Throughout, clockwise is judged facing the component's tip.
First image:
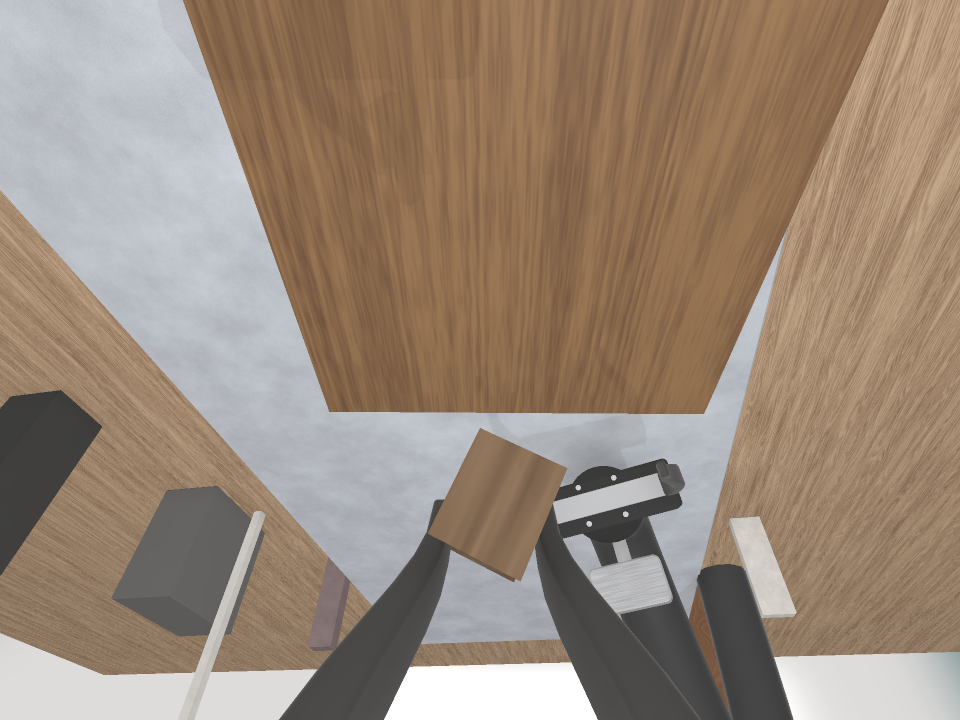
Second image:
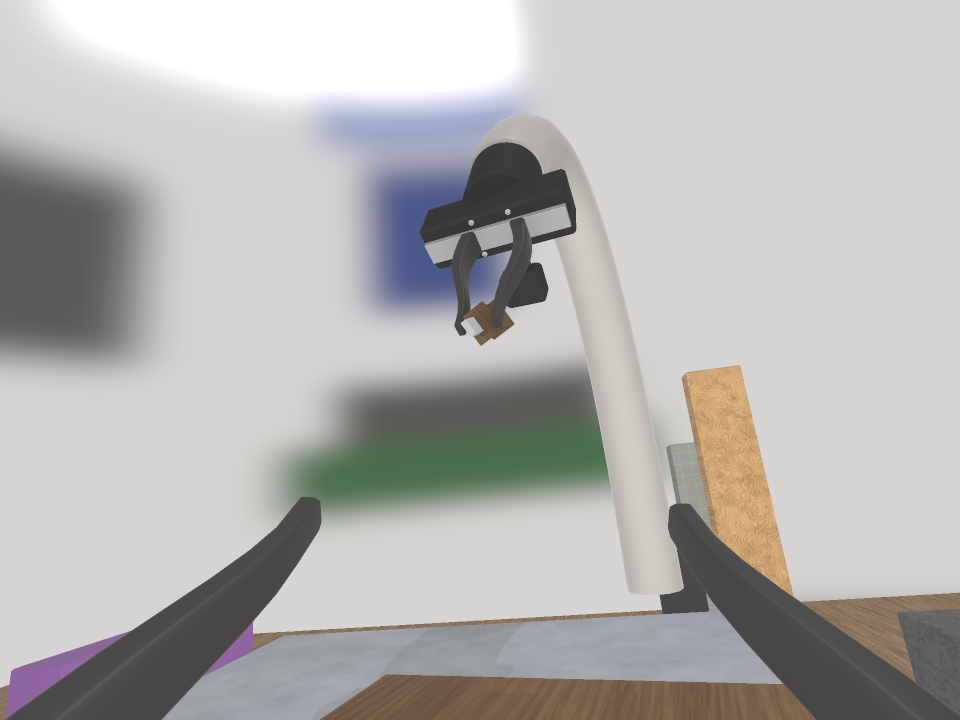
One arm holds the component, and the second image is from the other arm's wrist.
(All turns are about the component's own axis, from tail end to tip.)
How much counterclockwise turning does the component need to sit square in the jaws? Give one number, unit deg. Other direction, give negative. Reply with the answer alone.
-25

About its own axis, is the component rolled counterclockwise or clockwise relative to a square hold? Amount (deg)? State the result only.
25° counterclockwise
